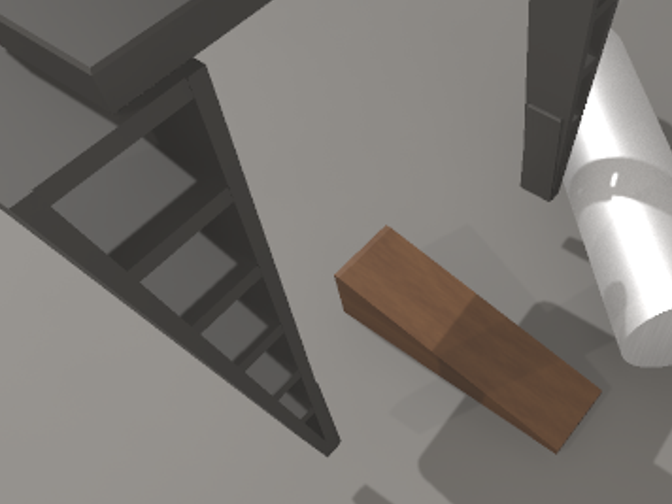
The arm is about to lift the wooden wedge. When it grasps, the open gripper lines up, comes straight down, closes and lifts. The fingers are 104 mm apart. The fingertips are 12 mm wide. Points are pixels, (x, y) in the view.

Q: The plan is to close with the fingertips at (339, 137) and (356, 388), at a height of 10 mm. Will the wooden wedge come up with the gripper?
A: No
